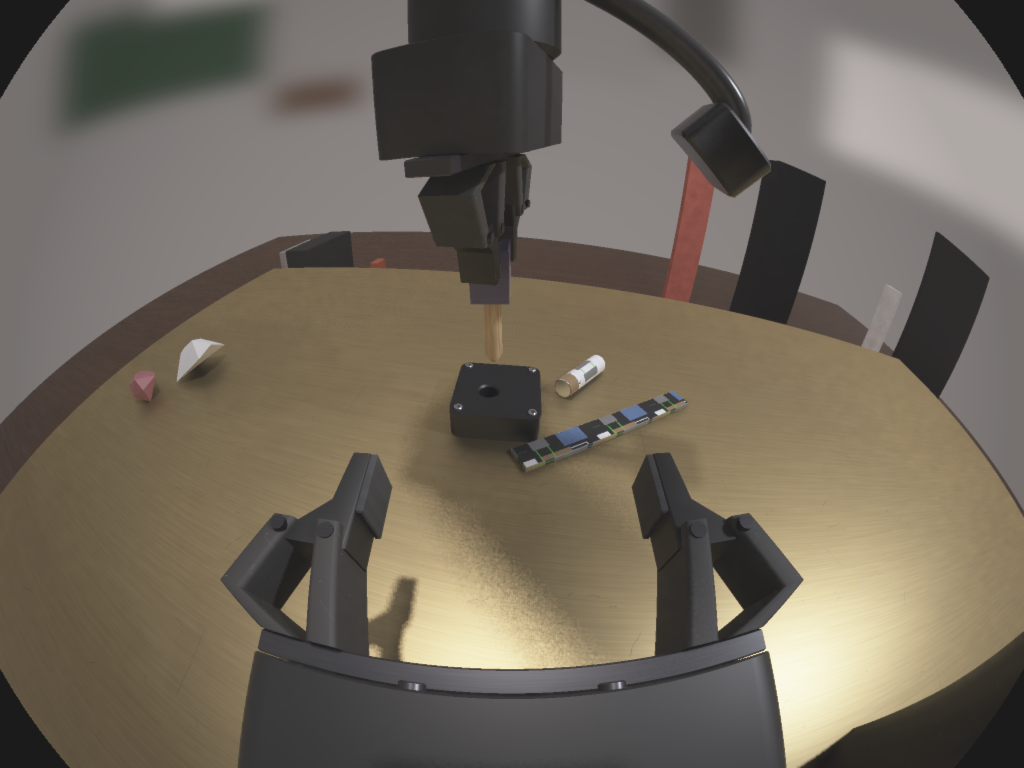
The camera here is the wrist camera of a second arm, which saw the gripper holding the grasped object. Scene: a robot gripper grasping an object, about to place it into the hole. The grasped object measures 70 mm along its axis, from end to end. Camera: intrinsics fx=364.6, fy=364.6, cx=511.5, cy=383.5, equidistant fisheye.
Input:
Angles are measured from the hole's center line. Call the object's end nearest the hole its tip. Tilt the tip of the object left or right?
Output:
Left
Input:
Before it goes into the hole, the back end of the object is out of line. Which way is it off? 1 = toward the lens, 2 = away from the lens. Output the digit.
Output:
1
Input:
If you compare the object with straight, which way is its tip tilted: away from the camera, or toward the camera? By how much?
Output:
Away from the camera, 5 degrees
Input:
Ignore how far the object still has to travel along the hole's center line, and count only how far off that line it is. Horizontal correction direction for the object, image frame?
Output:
left
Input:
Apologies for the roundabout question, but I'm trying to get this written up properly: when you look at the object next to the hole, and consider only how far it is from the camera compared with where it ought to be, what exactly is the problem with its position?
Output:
It's too close to the camera
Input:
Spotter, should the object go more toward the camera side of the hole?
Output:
No
